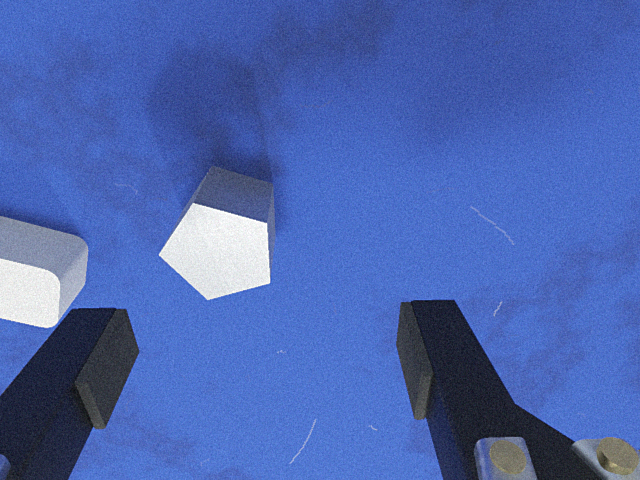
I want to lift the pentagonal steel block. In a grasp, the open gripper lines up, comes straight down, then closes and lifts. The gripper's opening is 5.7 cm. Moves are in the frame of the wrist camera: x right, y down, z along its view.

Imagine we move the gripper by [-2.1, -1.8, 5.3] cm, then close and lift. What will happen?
It's held firmly, and lifts cleanly.

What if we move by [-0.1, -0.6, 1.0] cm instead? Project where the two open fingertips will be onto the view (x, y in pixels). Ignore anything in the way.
[147, 297] and [385, 291]

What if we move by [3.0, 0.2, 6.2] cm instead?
[291, 299] and [449, 296]

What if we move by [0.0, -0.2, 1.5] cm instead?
[160, 310] and [386, 304]

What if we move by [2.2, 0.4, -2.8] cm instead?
[199, 397] and [572, 386]

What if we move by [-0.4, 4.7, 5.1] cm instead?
[188, 439] and [358, 434]

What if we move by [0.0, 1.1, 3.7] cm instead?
[186, 340] and [375, 335]
